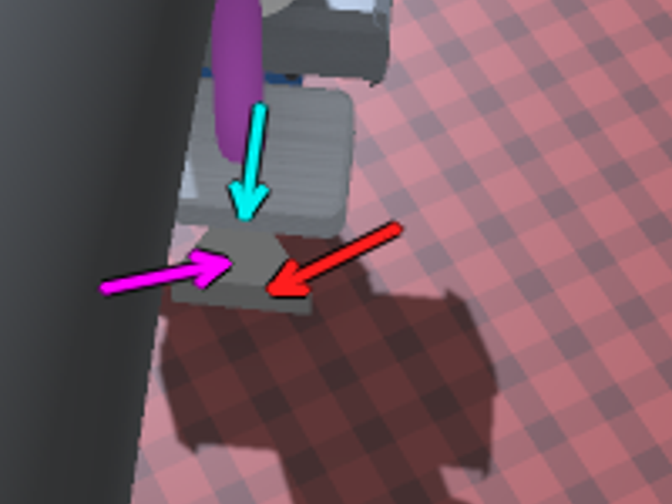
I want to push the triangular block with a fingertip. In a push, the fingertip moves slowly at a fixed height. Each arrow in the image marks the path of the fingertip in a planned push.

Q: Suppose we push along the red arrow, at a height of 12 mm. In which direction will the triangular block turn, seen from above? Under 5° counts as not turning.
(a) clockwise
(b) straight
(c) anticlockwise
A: a
